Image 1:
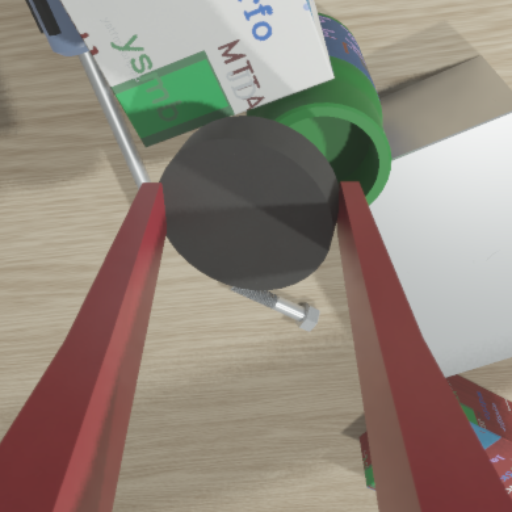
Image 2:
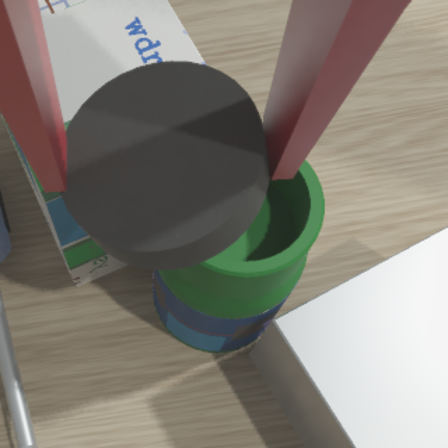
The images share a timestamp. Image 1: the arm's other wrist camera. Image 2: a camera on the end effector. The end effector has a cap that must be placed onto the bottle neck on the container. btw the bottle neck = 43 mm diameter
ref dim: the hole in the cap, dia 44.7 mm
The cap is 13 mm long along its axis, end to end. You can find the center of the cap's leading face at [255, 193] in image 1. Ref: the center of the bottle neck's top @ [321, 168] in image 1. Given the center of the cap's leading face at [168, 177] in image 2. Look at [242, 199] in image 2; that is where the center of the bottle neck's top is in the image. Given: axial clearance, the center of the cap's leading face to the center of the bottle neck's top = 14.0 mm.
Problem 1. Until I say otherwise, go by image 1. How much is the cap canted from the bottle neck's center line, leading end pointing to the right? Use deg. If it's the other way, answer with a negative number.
14

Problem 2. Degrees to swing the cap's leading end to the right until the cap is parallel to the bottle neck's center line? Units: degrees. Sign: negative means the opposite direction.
-14

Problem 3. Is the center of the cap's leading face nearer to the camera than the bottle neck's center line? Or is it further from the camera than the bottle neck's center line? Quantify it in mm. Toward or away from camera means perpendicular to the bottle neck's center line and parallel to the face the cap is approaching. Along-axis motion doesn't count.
1.9 mm nearer

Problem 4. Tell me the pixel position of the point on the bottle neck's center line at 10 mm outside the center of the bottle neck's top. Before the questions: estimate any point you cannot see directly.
[324, 186]

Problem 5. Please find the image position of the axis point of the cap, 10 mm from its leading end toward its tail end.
[245, 213]

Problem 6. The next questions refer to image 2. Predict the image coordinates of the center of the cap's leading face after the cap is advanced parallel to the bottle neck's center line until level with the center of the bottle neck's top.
[167, 201]

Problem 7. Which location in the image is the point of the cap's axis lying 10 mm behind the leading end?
[159, 158]

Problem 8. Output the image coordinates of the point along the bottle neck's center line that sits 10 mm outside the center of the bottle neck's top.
[247, 181]

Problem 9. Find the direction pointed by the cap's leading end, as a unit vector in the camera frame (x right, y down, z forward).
[0.31, 0.33, 0.89]

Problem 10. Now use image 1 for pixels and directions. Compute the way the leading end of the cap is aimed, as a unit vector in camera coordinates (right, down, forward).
[0.24, -0.52, 0.82]

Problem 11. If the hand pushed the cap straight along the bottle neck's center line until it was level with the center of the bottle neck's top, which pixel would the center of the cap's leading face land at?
[255, 167]

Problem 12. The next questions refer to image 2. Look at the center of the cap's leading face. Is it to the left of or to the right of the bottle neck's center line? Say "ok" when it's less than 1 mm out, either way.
left

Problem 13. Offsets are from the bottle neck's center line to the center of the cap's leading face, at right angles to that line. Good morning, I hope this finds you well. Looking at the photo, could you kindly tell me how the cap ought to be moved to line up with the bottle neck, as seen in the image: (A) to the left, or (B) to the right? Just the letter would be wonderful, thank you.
B
